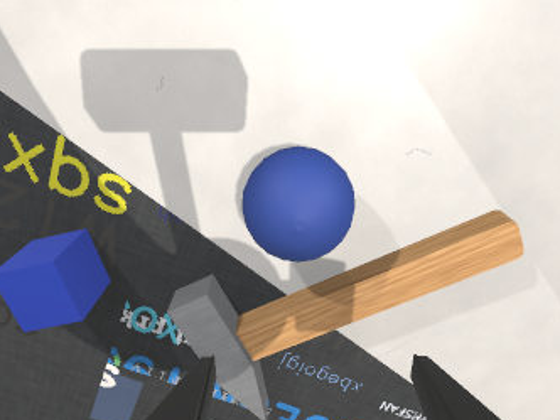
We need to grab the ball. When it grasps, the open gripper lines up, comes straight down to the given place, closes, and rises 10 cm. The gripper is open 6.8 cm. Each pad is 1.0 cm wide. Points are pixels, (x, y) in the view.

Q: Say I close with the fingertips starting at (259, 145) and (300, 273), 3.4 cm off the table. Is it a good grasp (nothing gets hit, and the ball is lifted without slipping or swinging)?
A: Yes.
